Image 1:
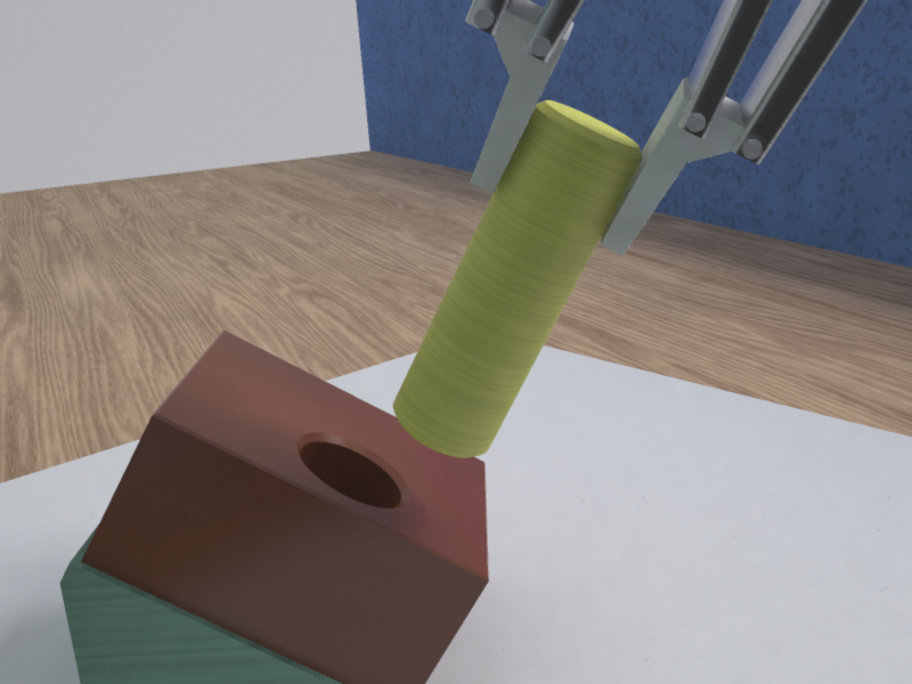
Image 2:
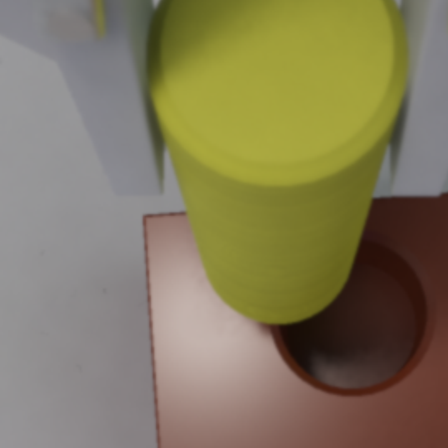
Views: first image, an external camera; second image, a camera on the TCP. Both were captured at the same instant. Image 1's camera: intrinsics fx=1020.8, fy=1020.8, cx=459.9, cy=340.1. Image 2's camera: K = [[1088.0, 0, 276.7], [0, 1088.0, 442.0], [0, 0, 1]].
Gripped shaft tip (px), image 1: (439, 429)
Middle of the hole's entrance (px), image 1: (354, 469)
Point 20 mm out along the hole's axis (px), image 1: (384, 415)
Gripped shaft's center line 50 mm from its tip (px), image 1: (513, 281)
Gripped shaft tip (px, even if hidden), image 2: (277, 250)
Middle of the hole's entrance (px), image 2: (352, 312)
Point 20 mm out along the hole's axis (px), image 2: (352, 304)
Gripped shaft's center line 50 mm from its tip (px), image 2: (277, 175)
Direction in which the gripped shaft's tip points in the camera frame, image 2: [0.00, 0.06, 1.00]
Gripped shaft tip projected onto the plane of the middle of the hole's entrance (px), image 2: (284, 268)
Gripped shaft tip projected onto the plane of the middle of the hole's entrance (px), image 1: (394, 506)
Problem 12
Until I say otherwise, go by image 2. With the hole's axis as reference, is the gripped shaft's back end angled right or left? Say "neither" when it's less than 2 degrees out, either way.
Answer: Right
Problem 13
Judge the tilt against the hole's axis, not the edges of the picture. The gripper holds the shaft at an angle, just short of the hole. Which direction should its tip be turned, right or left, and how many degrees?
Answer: Right, 4 degrees
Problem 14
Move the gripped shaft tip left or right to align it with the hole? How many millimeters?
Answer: Right, 15.5 mm
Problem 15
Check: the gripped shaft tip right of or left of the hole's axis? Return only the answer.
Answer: Left
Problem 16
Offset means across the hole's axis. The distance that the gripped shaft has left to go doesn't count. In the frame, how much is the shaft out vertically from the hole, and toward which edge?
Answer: 10.2 mm, toward the top edge
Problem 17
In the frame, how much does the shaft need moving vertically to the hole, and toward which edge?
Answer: 10.2 mm, toward the bottom edge
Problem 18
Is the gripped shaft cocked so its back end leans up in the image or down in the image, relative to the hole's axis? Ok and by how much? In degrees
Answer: Up, 5 degrees
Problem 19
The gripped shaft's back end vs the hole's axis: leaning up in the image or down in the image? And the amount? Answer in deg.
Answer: Up, 5 degrees
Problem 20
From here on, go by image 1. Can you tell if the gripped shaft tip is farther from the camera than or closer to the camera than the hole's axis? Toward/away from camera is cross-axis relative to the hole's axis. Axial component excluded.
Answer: Closer
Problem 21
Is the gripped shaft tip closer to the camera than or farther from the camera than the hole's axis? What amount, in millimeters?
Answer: Closer, 9.1 mm
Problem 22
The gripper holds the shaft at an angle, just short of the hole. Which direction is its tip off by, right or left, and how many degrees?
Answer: Right, 3 degrees
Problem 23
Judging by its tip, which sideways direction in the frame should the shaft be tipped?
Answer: Left
